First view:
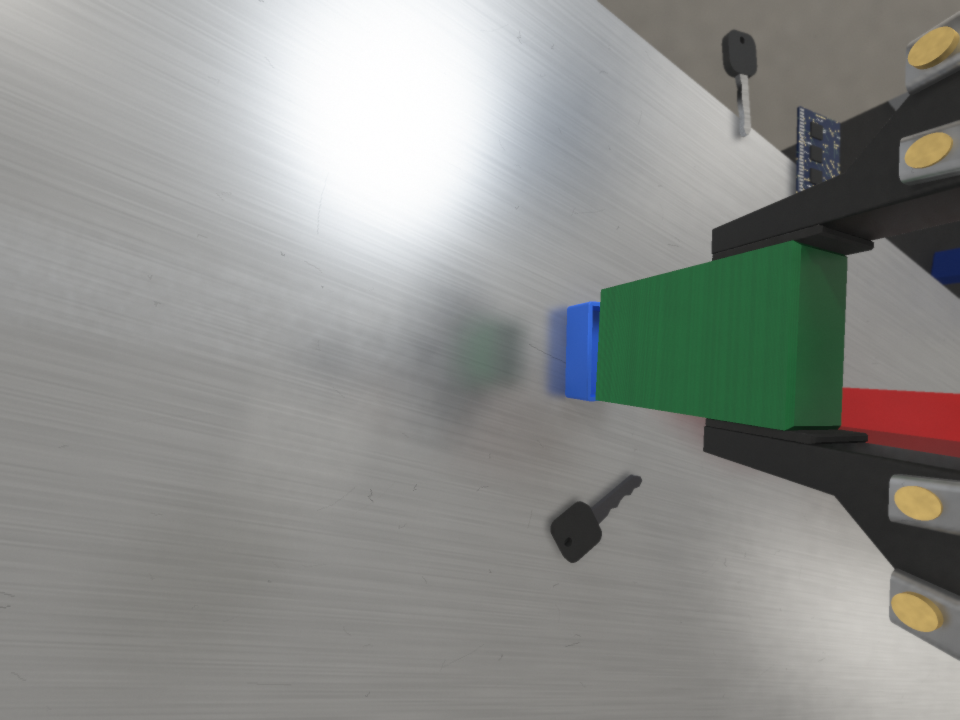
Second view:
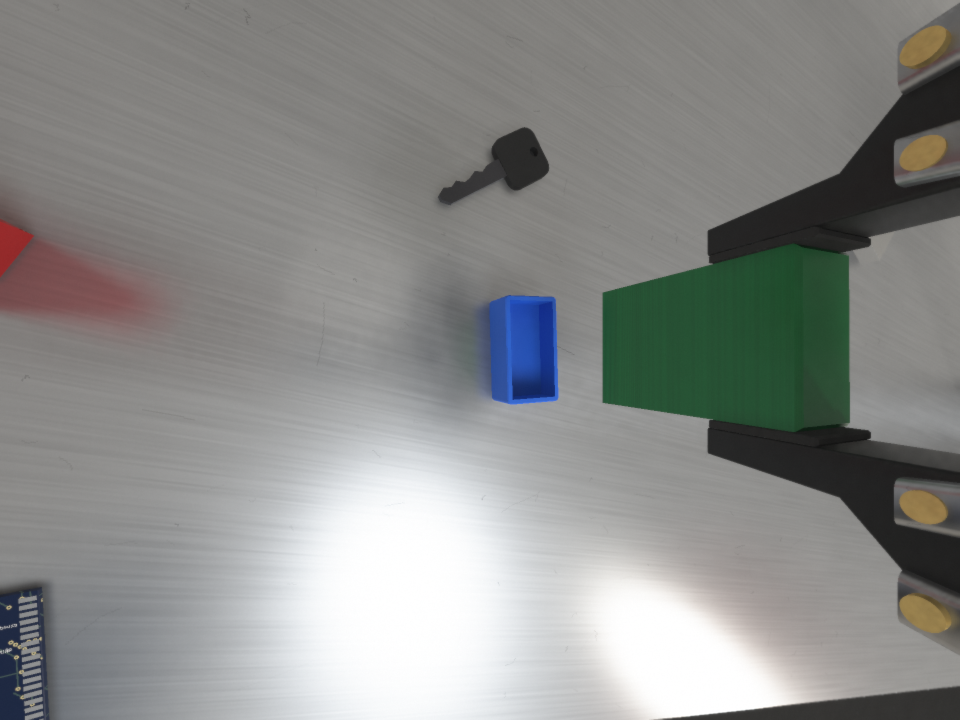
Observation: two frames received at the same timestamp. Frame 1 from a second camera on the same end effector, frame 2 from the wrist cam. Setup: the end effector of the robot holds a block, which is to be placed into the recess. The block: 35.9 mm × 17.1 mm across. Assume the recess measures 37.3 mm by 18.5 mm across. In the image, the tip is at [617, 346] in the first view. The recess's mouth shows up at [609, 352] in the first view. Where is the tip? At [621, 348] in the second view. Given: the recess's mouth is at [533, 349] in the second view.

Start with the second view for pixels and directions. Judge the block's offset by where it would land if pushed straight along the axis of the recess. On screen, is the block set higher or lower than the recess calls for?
lower

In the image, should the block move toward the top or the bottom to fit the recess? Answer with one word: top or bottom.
top

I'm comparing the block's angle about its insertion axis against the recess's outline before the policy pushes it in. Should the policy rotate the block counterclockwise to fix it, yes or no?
Yes.

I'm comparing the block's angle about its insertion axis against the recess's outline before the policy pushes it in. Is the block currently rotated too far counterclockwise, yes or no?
No.

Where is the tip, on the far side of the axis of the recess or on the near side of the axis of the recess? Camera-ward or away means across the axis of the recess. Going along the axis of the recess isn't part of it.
Far side

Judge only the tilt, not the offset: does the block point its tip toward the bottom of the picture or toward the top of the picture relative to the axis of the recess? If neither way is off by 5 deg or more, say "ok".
ok

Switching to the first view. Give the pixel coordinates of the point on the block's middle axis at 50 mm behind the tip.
[783, 339]

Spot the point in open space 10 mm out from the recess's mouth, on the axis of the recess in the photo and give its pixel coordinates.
[627, 351]

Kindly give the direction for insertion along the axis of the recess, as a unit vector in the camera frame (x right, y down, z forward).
[-0.36, 0.00, 0.93]

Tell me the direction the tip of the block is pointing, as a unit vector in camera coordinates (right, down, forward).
[-0.36, 0.00, 0.93]

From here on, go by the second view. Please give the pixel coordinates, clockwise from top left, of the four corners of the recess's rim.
[509, 299], [552, 301], [555, 396], [512, 399]

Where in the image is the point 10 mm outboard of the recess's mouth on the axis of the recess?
[546, 348]

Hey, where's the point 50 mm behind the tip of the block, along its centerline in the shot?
[788, 340]

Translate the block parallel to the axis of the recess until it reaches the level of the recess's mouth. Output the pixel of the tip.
[575, 350]

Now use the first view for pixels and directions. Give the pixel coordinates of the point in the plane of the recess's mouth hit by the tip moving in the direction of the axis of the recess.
[571, 348]

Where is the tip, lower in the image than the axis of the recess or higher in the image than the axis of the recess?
Higher

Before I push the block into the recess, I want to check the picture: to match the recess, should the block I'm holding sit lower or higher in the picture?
lower
